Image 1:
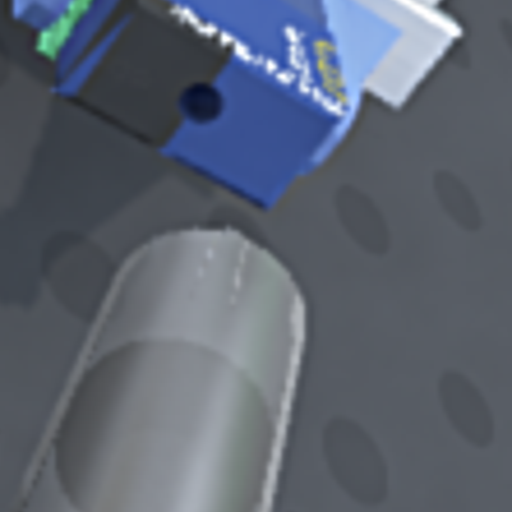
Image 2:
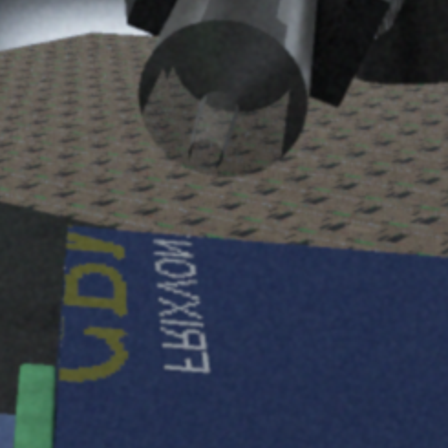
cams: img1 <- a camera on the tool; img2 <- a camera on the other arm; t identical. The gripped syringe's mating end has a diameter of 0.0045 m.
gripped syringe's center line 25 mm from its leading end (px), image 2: (229, 73)
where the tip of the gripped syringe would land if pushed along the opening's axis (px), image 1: (221, 114)
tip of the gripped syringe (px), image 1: (230, 244)

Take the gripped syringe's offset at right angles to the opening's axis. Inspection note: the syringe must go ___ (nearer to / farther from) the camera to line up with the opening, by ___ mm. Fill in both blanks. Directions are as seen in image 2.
Farther from, 1.0 mm
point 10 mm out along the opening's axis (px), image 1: (202, 143)

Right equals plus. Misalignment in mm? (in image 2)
-2.8 mm
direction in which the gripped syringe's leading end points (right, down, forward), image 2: [-0.24, 0.30, -0.92]
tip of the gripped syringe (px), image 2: (205, 155)
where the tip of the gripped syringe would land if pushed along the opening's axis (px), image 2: (239, 327)

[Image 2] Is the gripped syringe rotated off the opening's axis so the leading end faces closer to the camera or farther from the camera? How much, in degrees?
5.2° closer

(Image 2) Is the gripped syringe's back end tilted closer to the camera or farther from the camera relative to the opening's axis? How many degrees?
5.2° farther

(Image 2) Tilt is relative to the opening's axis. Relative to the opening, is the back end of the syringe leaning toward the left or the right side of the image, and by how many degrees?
Toward the right side, 10.9 degrees

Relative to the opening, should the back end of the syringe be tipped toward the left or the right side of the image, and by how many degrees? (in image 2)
Toward the left side, 10.9 degrees
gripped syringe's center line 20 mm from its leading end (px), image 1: (198, 341)
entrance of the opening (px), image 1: (201, 103)
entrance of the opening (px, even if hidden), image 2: (278, 331)
